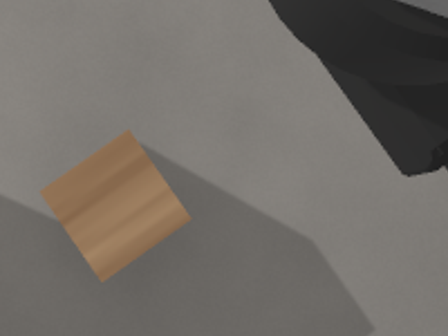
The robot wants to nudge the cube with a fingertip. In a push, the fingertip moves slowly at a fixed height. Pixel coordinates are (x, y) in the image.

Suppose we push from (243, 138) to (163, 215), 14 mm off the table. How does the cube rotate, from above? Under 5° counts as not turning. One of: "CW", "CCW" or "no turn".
CW
